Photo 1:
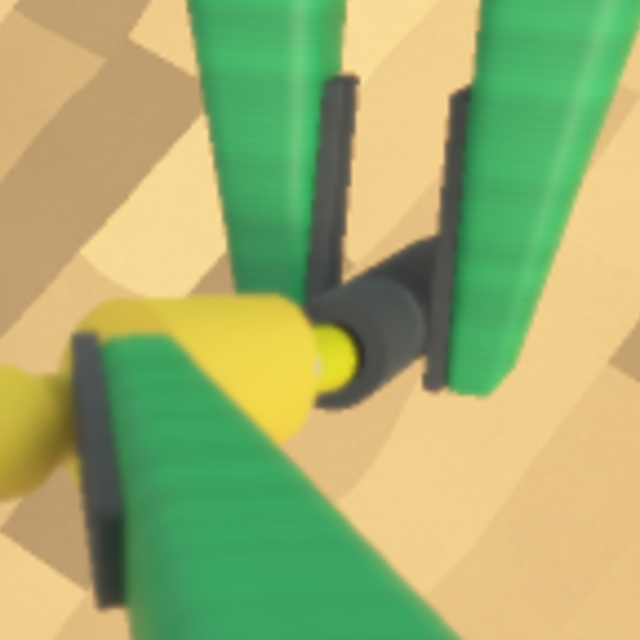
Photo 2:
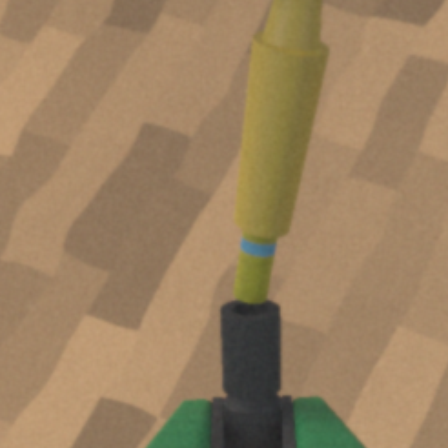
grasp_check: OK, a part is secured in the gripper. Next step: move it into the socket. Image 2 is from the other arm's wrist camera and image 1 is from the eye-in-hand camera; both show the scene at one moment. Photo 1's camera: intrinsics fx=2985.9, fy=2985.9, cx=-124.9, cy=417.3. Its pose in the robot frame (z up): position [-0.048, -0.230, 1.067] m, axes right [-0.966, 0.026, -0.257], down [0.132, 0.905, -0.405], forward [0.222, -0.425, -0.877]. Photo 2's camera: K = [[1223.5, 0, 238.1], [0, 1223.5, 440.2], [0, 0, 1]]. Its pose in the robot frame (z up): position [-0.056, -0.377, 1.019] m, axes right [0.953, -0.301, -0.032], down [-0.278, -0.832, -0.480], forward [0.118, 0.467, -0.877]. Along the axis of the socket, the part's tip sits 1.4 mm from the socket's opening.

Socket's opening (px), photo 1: (331, 355)
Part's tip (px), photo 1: (325, 358)
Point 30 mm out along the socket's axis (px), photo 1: (192, 448)
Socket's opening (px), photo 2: (250, 308)
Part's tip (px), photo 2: (250, 296)
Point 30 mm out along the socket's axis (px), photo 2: (243, 12)
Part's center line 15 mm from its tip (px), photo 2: (272, 158)
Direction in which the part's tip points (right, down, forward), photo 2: [-0.14, 0.86, 0.49]
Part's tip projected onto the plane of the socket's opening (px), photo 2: (250, 309)
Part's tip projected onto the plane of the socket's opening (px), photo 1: (331, 354)
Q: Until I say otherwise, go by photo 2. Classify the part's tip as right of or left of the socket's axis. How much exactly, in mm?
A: 0 mm
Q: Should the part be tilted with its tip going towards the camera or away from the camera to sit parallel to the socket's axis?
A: Towards
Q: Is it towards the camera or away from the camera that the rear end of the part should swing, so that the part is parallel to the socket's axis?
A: Away
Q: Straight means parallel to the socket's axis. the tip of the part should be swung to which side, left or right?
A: right
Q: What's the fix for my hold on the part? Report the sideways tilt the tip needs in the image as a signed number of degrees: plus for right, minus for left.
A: 10°
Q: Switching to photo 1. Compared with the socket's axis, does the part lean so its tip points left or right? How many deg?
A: 10 deg right
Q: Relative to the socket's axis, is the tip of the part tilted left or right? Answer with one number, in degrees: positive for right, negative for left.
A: 10
